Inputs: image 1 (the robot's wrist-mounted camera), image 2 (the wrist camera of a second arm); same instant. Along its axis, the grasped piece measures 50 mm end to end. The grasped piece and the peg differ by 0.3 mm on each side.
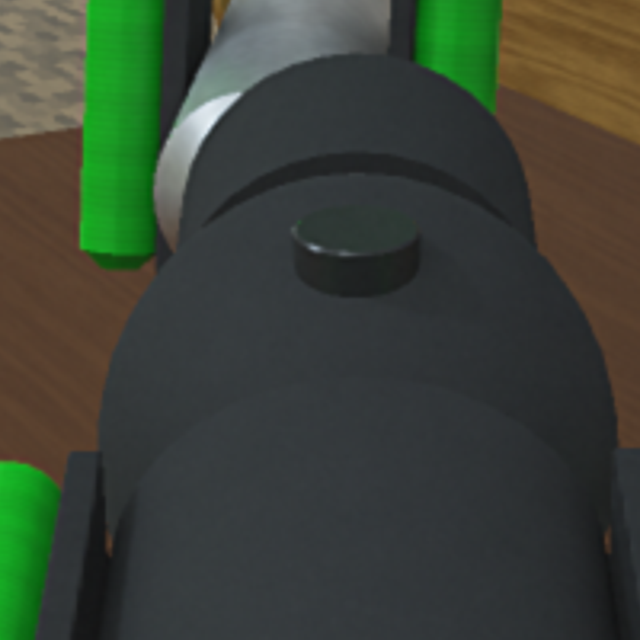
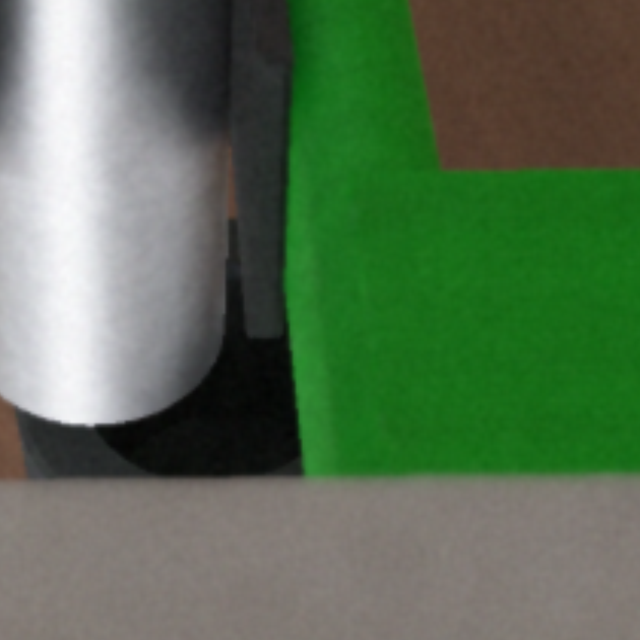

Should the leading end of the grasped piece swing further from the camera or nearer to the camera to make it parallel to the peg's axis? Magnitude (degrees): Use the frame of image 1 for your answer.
3° further
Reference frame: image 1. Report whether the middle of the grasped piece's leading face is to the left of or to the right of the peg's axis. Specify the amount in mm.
4.4 mm right
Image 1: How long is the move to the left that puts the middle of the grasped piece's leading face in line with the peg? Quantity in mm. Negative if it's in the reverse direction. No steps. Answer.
+4.4
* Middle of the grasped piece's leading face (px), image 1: (356, 219)
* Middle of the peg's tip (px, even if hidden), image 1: (257, 209)
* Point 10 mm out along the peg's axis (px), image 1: (232, 283)
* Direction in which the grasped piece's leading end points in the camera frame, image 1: [-0.01, -0.52, 0.85]
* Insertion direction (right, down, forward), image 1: [0.07, -0.45, 0.89]
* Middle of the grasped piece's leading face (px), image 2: (213, 370)
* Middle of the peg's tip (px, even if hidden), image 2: (95, 352)
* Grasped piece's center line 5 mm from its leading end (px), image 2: (221, 445)
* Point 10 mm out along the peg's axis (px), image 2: (98, 517)
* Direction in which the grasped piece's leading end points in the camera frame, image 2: [-0.09, -0.70, -0.71]
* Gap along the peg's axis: 0.9 mm
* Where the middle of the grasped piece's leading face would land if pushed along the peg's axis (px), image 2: (213, 353)
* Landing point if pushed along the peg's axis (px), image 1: (358, 212)
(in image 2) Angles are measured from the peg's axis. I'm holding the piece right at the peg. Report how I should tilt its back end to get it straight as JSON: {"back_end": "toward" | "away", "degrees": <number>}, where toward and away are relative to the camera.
{"back_end": "toward", "degrees": 4}
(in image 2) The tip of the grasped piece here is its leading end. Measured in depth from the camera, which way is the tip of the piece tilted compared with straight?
Toward the camera
